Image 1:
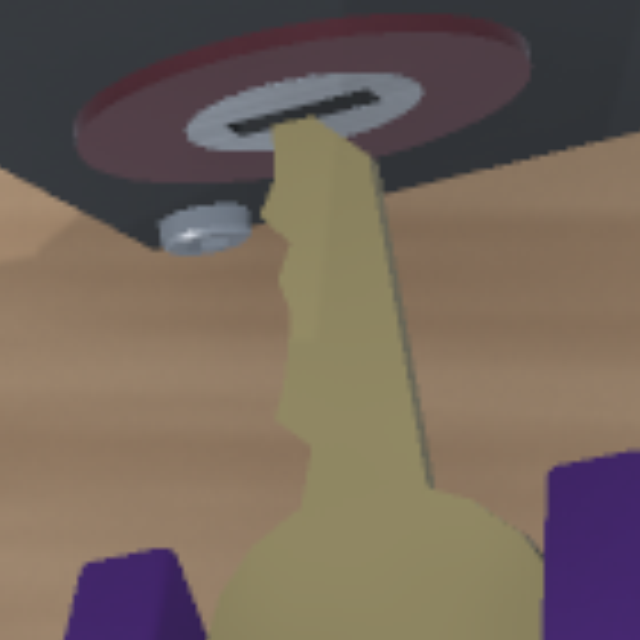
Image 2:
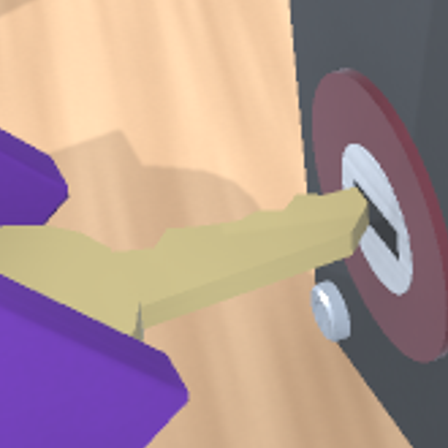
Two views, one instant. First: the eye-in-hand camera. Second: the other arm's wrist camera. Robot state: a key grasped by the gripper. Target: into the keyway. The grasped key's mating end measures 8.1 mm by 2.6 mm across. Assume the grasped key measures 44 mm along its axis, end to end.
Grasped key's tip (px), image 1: (297, 126)
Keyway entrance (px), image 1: (303, 112)
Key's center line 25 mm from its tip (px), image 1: (371, 546)
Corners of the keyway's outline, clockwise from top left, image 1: (224, 124), (368, 87), (383, 100), (241, 136)
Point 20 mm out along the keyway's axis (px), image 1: (360, 445)
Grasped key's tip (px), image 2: (362, 205)
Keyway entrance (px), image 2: (376, 219)
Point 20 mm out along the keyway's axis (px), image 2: (168, 291)
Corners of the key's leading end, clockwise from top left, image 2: (355, 186), (367, 202), (368, 224), (356, 208)
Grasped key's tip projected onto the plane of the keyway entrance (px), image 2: (375, 201)
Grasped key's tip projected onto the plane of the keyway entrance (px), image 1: (293, 104)
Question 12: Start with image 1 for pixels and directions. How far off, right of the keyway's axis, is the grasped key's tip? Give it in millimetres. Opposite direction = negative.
-1
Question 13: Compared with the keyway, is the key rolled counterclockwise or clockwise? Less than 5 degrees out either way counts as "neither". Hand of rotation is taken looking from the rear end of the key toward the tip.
neither
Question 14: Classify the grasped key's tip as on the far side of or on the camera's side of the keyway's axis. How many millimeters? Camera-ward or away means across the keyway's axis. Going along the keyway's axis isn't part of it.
Camera's side, 2 mm
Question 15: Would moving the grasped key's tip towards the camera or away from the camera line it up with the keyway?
Away
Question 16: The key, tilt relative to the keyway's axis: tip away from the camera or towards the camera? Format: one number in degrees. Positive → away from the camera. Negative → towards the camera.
0.2
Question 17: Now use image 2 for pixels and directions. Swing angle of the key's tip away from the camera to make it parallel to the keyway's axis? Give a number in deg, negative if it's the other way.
-0.4
